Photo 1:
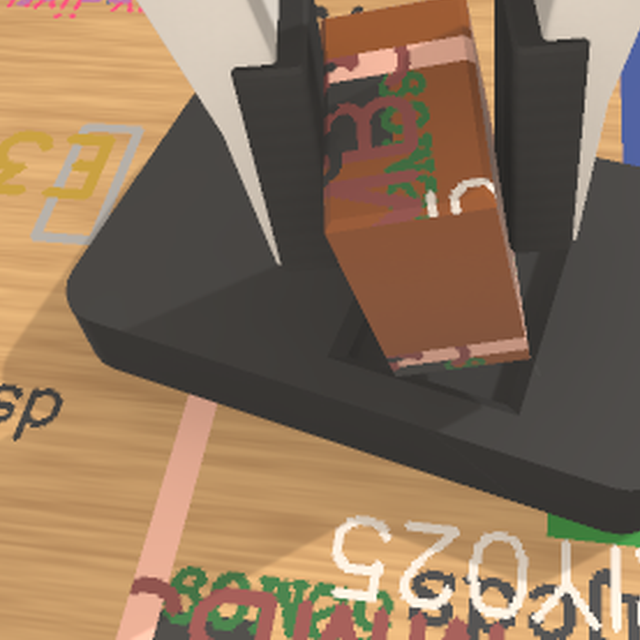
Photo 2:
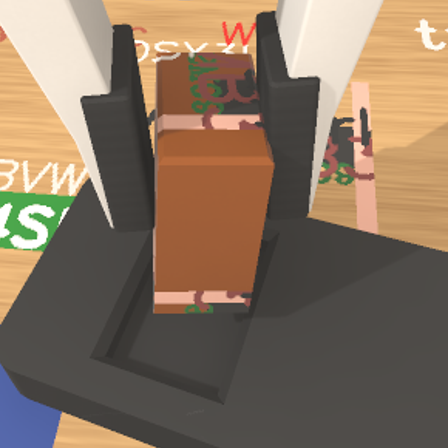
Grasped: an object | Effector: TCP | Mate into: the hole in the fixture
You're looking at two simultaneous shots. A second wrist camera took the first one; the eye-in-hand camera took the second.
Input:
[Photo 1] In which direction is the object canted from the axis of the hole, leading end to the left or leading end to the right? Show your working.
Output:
Leading end at (452, 269)
30 mm back along its center line: (413, 148)
If it were straight, that would be at (444, 121)
The difference has a component of 31.3 px to the left
At about 8.66 px/mm, that's 31.3 / 8.66 = 3.6 mm
Its top leans asin(3.6 / 30) = 7° that way, so its leading end points to the right
=> right

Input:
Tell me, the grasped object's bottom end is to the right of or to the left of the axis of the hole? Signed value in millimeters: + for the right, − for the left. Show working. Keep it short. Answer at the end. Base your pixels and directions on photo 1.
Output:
Leading end at (452, 269), hole at (464, 269)
Gap along the axis ≈ 6.7 mm
Pushed straight in, it lands at (453, 296)
Its miss has a component of 11.8 px to the left
Scale that way ≈ 6.98 px/mm
Offset = 11.8 / 6.98 = 1.7 mm
=> -1.7

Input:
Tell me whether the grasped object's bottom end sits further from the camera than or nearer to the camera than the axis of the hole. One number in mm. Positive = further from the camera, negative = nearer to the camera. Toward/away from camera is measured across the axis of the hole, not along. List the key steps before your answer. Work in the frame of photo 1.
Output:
Photo 1: leading end at (452, 269), hole at (464, 269)
Photo 2: leading end at (196, 253), hole at (190, 290)
Let g be the gap along the axis, d the offset away from photo 1's camera, and s the offset to the right in photo 1
s ≈ -1.7 mm
In photo 1 it looks 0.0 mm out along the axis: 0.57 g + 0.82 d + 0.01 s = 0.0
In photo 2 it looks 7.1 mm out along the axis: 0.49 g - 0.86 d + 0.12 s = 7.1
Solving: g = 6.7 mm, d = -4.7 mm
=> -4.7

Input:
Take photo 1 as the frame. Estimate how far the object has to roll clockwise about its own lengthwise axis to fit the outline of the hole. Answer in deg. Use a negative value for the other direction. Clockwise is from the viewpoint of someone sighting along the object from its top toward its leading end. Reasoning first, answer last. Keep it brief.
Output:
Across its leading end, its midline runs from (396, 277) to (508, 261)
Matched to the hole, that would run from (399, 257) to (507, 282)
So it's rolled about 23° anticlockwise
=> 23

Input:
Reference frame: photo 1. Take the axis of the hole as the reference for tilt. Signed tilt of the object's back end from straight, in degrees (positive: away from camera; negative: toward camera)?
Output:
-7°

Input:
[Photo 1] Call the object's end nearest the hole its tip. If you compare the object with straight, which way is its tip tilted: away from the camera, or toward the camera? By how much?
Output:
Away from the camera, 7 degrees
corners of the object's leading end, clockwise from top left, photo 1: (390, 194), (496, 177), (522, 355), (403, 372)
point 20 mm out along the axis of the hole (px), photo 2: (182, 235)
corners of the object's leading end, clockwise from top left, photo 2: (157, 202), (229, 202), (242, 311), (158, 312)
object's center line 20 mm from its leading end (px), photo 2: (202, 182)
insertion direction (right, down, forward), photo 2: [0.08, 0.70, 0.71]
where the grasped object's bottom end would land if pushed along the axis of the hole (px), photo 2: (198, 270)
